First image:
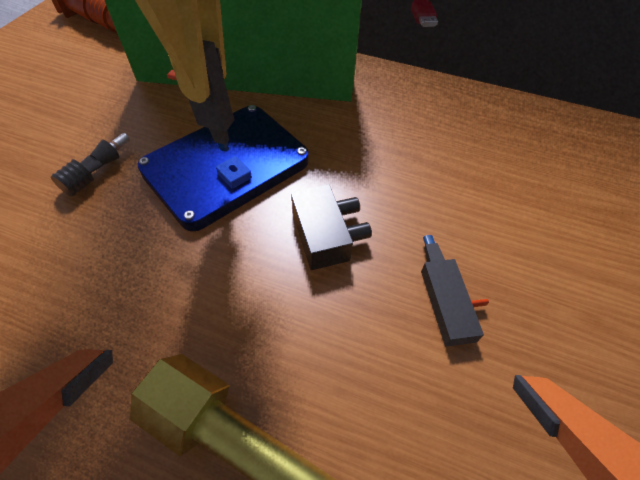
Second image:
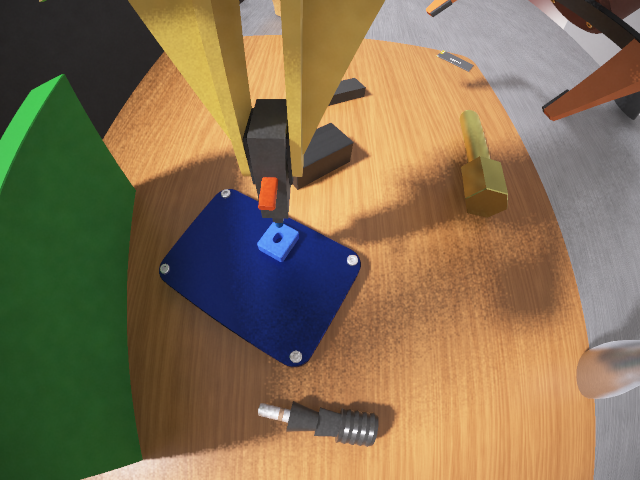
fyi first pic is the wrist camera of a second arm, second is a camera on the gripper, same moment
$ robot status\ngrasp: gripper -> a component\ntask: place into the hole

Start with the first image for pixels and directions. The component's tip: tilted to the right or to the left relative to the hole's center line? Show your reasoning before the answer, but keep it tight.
Tip at (224, 149)
20 mm back along its center line: (215, 119)
If it were straight, that would be at (217, 119)
The difference has a component of 2.2 px to the left
At about 2.02 px/mm, that's 2.2 / 2.02 = 1.1 mm
Its top leans asin(1.1 / 20) = 3° that way, so its tip points to the right
=> right
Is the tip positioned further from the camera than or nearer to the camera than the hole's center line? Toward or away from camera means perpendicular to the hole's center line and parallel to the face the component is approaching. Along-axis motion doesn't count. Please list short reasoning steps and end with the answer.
The first image: tip at (224, 149), hole at (233, 168)
The second image: tip at (279, 222), hole at (277, 237)
Let g be the gap along the axis, d the offset away from the first image's camera, and s the offset to the right in the first image
s ≈ -2.3 mm
In the first image it looks 11.0 mm out along the axis: 0.71 g + 0.7 d = 11.0
In the second image it looks 1.8 mm across the axis (right is positive): -0.92 d - 0.4 s = 1.8
Solving: g = 16.4 mm, d = -1.0 mm
=> nearer
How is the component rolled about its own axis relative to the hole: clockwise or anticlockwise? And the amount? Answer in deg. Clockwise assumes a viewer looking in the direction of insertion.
anticlockwise, 29 degrees
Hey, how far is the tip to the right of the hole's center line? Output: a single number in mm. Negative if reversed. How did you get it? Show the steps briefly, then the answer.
Tip at (224, 149), hole at (233, 168)
Gap along the axis ≈ 16.4 mm
Pushed straight in, it lands at (229, 170)
Its miss has a component of 4.0 px to the left
Scale that way ≈ 1.75 px/mm
Offset = 4.0 / 1.75 = 2.3 mm
=> -2.3
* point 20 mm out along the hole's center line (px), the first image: (227, 142)
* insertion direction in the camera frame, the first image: [-0.02, 0.56, 0.83]
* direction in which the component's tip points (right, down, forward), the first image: [0.04, 0.56, 0.83]
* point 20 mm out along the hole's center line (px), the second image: (274, 215)
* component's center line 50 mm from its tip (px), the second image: (271, 141)
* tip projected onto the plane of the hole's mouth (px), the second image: (282, 240)
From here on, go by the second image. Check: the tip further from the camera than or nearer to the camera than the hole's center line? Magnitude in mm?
nearer, 1.7 mm
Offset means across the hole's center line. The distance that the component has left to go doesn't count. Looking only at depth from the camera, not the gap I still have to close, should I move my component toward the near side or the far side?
Toward the far side.
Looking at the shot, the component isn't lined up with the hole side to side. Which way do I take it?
Left
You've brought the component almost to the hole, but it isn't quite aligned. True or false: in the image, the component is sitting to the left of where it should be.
False
